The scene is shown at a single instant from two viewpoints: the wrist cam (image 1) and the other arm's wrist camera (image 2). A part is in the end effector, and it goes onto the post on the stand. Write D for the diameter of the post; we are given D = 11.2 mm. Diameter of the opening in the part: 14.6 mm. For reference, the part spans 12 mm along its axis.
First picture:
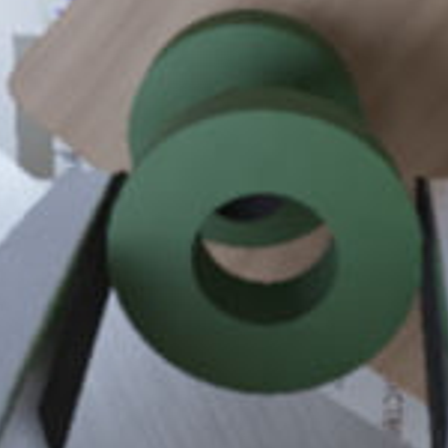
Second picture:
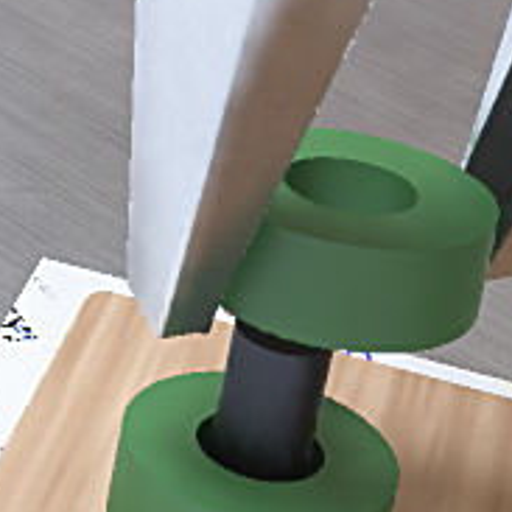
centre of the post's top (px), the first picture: (242, 179)
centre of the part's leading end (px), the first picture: (266, 222)
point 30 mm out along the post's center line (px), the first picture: (232, 290)
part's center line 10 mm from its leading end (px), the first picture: (265, 253)
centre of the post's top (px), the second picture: (285, 329)
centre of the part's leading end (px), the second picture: (331, 285)
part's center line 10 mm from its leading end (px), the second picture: (346, 202)
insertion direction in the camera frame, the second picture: [-0.12, 0.91, 0.41]
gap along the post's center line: 7 mm
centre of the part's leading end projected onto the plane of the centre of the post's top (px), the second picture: (319, 340)
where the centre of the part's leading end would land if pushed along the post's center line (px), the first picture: (266, 200)
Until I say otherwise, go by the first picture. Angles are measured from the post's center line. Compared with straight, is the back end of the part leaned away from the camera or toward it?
Toward the camera
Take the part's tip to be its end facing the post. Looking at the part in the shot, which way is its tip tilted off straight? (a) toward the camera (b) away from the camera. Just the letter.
b
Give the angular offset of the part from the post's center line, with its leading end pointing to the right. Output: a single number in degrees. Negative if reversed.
0.2
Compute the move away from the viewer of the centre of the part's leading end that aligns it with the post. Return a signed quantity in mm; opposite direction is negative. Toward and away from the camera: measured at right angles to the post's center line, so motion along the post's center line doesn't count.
-2
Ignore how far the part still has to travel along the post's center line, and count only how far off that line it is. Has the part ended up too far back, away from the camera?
Yes
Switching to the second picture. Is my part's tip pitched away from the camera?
No.
